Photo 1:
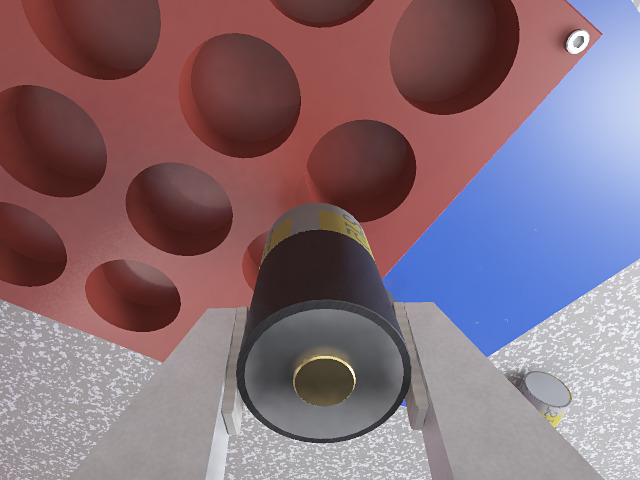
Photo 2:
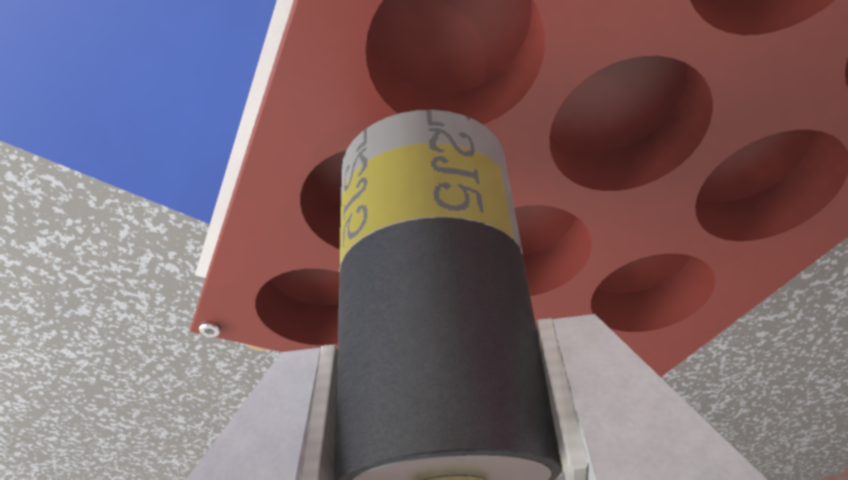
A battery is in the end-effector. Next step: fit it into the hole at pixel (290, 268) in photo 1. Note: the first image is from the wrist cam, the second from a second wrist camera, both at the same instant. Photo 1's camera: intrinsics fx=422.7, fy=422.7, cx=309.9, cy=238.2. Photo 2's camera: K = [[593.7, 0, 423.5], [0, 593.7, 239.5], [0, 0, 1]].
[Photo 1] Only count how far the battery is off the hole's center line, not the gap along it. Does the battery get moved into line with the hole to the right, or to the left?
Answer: left
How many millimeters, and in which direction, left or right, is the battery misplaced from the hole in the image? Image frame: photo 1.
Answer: 9 mm, right
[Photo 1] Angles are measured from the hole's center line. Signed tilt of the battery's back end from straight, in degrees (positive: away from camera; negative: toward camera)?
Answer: -10°
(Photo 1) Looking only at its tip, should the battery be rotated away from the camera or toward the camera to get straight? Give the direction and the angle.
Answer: Toward the camera, 10°
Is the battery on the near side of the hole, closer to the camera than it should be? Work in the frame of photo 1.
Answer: Yes
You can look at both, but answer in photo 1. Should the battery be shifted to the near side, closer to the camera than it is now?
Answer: No
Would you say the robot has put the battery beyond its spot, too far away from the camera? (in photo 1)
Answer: No
